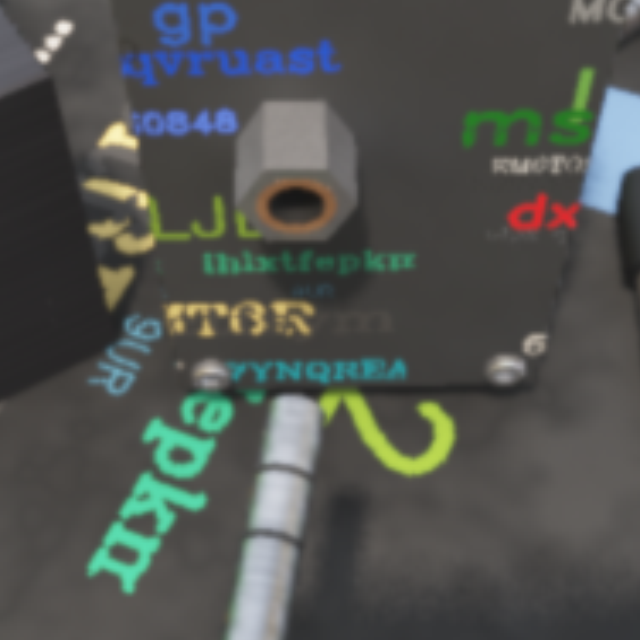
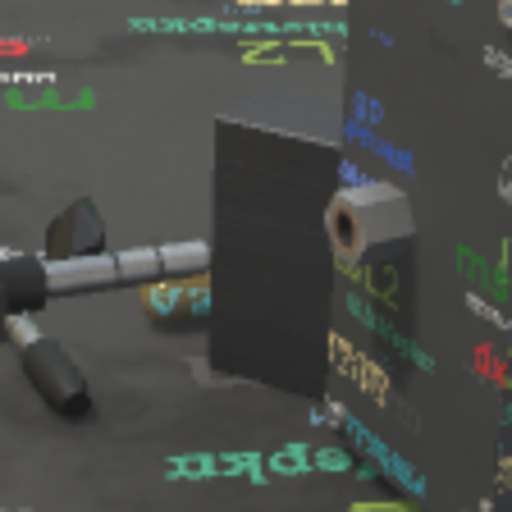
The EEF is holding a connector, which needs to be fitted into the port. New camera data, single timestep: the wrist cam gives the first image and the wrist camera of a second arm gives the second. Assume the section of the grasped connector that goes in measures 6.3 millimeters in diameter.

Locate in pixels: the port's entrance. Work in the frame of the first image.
(296, 206)

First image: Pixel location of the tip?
(298, 405)

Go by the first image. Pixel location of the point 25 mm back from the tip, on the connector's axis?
(257, 621)

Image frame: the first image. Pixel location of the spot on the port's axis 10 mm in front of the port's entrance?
(297, 272)

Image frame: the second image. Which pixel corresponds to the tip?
(208, 257)

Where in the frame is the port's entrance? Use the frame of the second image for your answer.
(345, 229)

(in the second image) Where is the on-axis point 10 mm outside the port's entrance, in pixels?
(298, 240)

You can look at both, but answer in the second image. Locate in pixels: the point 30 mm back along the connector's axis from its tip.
(38, 282)

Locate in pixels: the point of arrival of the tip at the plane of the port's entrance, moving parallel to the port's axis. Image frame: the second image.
(345, 225)

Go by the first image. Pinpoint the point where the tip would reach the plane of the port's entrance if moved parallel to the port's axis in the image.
(296, 201)

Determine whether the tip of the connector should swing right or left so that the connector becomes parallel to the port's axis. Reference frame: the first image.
left

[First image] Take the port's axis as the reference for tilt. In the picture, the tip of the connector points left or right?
right

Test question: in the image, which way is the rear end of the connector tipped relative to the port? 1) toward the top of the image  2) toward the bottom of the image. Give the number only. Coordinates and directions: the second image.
1

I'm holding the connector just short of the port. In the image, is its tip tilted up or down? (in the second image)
Down
